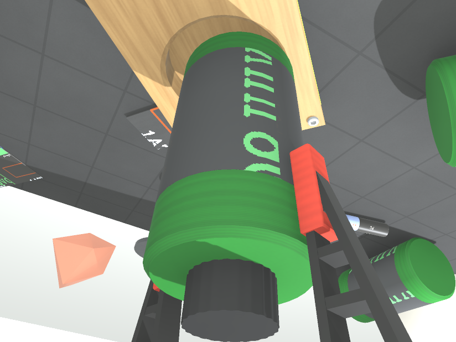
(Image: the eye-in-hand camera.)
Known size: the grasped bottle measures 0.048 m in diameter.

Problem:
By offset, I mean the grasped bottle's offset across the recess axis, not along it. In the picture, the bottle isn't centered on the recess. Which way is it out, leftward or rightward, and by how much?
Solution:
Rightward, 6.3 mm
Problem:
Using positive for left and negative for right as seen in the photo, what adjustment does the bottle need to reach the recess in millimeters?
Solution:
+6.3 mm
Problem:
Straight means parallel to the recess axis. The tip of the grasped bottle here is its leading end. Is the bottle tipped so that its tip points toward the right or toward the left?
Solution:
Its tip points toward the right.
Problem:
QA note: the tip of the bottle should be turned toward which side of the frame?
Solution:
Left
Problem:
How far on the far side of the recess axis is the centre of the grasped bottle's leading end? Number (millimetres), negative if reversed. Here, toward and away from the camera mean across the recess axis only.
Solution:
+1.1
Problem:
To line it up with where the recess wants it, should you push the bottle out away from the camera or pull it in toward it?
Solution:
Pull in
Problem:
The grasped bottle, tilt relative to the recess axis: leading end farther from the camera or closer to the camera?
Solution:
Farther
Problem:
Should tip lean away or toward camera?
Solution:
toward
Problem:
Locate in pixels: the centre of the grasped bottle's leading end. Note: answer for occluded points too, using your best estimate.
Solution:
(239, 79)
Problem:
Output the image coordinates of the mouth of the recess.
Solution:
(225, 75)
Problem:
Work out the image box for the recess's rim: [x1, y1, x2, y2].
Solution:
[165, 19, 284, 118]
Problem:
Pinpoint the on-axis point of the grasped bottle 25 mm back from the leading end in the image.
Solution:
(237, 116)
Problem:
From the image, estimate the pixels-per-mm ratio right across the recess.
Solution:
2.2
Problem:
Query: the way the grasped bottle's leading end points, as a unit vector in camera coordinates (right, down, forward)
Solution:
[0.03, -0.72, 0.70]
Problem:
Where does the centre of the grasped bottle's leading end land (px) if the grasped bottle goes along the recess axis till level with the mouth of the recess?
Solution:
(239, 77)
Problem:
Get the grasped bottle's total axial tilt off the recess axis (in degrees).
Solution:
2
